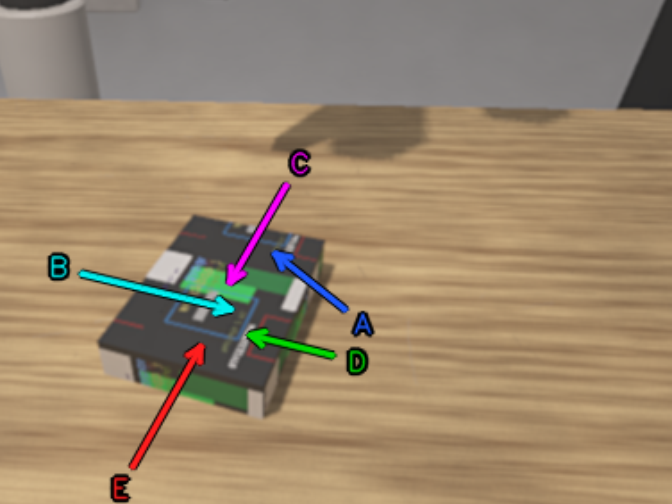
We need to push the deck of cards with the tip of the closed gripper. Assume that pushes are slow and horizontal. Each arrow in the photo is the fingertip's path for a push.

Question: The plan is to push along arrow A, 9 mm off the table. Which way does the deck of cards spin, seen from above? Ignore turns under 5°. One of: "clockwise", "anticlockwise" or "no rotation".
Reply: anticlockwise
